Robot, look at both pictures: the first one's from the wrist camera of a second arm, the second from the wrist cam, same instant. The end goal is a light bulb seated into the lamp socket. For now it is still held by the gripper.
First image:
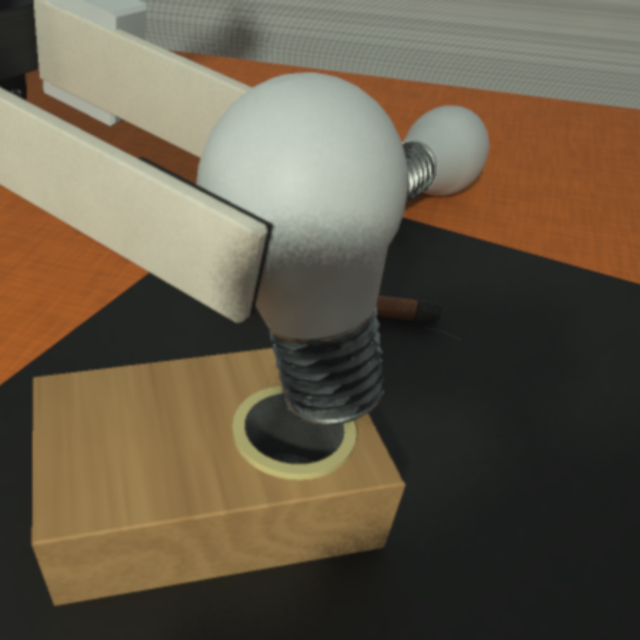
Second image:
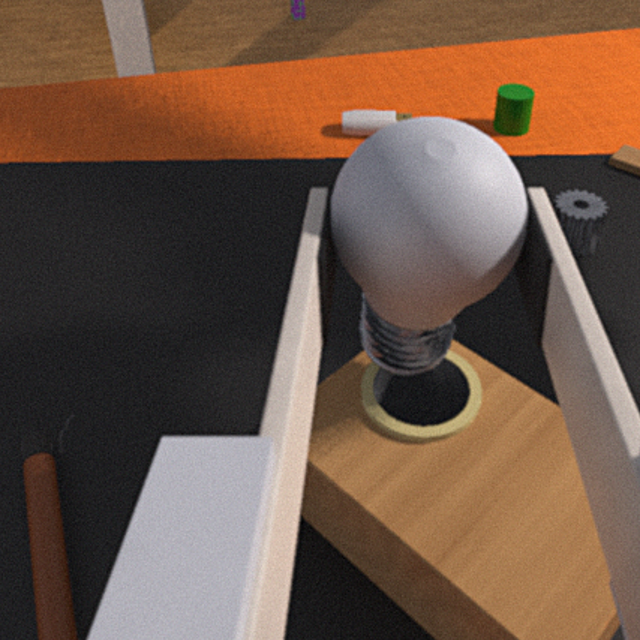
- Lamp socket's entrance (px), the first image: (294, 426)
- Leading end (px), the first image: (334, 395)
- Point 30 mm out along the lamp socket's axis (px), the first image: (305, 339)
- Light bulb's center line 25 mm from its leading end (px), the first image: (320, 311)
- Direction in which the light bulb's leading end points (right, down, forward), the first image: [0.24, 0.76, 0.61]
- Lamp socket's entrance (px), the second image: (421, 387)
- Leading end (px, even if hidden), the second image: (405, 335)
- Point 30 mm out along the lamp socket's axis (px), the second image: (427, 308)
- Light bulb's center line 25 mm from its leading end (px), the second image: (414, 286)
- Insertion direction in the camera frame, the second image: [-0.02, 0.80, 0.60]
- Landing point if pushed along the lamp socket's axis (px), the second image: (403, 365)
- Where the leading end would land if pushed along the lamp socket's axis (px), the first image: (328, 428)
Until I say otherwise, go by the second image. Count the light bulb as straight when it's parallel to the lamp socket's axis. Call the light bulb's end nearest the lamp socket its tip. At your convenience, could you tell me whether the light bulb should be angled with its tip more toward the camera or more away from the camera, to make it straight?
Toward
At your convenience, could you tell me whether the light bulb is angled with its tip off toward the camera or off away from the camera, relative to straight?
Away
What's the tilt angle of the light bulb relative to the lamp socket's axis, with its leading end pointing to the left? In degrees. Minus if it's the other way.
4
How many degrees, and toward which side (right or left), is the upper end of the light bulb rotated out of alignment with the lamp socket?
4° to the right
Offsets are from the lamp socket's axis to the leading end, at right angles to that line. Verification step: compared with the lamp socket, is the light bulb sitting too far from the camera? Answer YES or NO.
YES
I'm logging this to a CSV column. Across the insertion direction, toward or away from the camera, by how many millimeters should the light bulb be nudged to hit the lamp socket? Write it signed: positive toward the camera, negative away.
7.5
